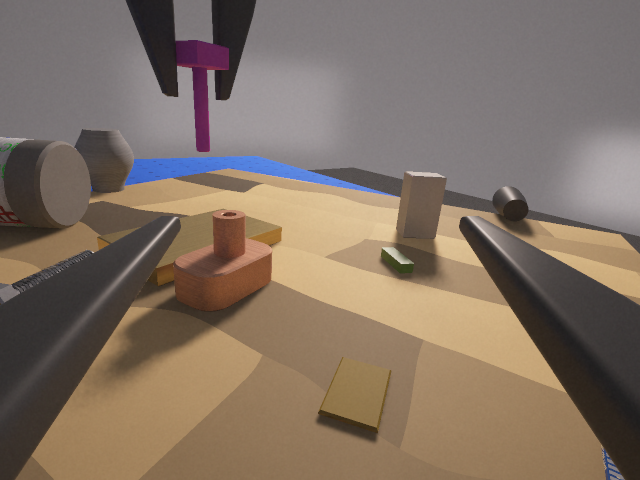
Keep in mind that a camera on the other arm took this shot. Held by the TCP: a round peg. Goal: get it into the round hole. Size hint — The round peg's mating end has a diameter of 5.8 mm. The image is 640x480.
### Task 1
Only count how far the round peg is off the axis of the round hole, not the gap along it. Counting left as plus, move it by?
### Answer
-10.3 mm
